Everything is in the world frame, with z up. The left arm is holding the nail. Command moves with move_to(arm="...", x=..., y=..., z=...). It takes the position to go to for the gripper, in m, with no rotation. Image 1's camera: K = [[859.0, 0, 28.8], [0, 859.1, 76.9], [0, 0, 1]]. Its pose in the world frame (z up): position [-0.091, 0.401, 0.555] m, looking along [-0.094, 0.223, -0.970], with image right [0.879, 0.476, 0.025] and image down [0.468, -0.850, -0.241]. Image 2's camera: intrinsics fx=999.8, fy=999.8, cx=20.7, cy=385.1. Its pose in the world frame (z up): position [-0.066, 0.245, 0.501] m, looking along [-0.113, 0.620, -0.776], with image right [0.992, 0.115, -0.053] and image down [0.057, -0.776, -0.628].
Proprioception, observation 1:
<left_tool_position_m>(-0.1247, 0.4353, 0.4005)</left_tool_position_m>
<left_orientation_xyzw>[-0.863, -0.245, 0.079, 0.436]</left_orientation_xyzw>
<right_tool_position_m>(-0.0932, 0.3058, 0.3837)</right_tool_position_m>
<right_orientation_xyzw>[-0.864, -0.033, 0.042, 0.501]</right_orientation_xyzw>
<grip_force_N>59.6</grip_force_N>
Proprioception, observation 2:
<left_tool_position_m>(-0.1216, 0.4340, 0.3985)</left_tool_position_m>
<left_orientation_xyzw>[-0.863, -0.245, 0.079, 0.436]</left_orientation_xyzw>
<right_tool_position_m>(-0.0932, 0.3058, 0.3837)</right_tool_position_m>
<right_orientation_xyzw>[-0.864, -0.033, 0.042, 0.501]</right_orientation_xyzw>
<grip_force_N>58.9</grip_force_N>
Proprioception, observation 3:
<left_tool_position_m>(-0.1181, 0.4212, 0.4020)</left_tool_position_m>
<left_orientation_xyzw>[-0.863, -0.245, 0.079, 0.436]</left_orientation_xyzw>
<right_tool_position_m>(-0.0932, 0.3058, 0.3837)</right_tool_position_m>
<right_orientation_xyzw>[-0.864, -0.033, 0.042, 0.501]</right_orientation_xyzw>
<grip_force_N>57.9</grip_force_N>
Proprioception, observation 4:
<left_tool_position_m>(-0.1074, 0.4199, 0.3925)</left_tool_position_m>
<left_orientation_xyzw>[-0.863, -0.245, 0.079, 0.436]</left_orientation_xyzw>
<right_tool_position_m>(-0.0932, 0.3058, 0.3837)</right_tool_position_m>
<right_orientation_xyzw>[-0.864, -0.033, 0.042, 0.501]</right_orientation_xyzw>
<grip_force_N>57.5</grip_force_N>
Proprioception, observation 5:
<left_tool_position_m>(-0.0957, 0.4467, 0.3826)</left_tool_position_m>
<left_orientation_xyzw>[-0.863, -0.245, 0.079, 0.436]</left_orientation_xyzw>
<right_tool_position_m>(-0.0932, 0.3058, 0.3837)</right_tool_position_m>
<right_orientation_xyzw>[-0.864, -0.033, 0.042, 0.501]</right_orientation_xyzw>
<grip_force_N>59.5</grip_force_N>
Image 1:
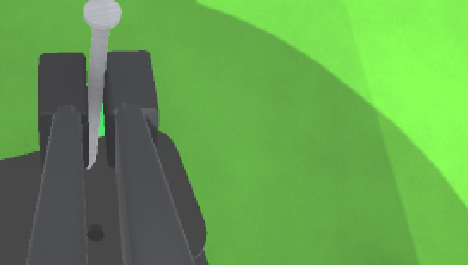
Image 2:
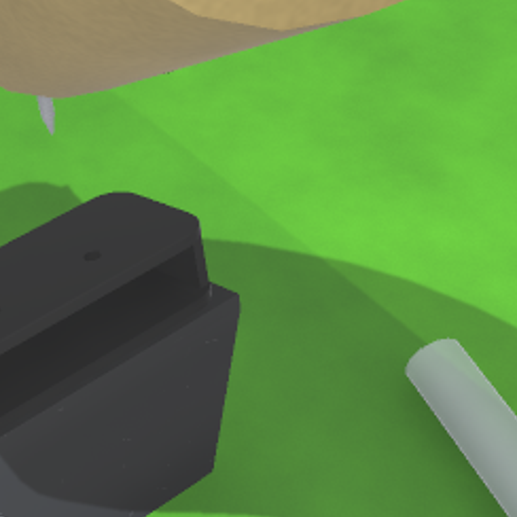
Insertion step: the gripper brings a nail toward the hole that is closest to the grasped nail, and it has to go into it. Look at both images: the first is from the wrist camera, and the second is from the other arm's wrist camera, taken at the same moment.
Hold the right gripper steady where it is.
move_to(arm="right", x=-0.0932, y=0.3058, z=0.3837)

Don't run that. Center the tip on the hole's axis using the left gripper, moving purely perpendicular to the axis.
move_to(arm="left", x=-0.0930, y=0.4459, z=0.3834)
